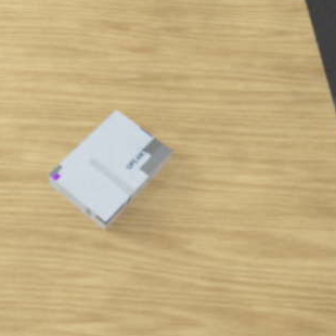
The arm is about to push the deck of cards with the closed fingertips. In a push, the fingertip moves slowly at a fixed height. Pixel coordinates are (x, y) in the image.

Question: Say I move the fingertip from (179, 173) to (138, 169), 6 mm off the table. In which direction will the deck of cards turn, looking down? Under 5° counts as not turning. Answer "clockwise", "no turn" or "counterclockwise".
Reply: counterclockwise
